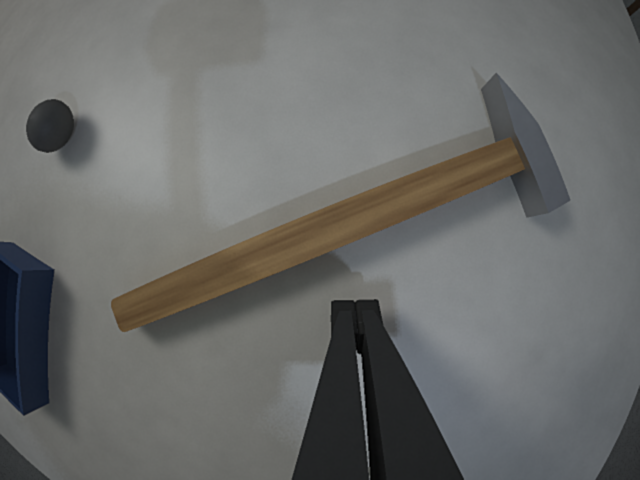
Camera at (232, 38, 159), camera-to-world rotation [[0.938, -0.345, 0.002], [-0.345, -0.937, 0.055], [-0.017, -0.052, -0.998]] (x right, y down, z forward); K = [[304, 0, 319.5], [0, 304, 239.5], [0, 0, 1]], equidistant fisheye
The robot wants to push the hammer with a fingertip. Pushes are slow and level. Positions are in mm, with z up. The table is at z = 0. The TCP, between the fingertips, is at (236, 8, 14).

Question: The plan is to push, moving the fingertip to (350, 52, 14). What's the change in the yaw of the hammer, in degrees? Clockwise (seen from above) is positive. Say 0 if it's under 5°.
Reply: 21

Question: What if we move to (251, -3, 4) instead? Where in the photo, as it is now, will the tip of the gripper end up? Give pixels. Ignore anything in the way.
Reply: (387, 315)
